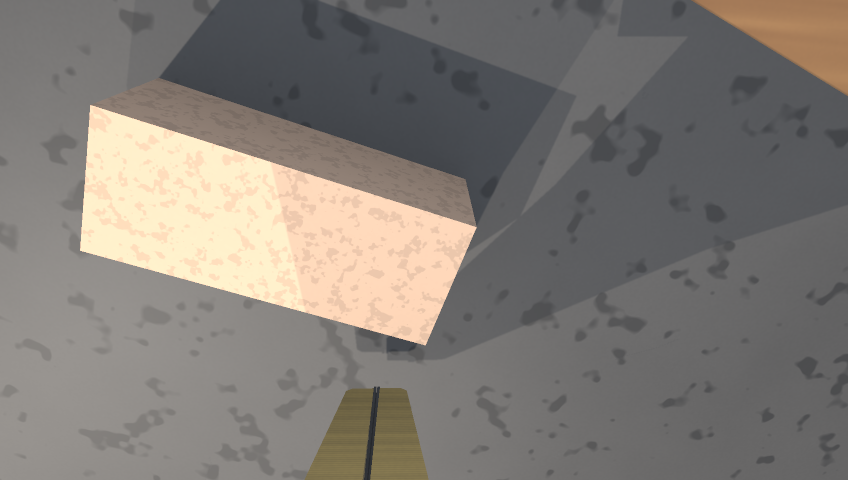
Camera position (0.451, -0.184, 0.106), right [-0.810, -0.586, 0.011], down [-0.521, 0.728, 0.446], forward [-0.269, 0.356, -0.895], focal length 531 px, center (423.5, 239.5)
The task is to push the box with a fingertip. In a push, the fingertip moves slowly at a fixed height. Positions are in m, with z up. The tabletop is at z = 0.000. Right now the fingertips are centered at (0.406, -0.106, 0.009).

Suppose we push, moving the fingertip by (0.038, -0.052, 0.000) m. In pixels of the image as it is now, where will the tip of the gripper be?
(359, 129)

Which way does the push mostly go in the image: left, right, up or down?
up

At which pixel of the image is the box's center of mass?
(291, 211)

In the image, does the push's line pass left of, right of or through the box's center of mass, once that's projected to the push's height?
Right of it

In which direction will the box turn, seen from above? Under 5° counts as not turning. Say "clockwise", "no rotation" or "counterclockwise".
counterclockwise
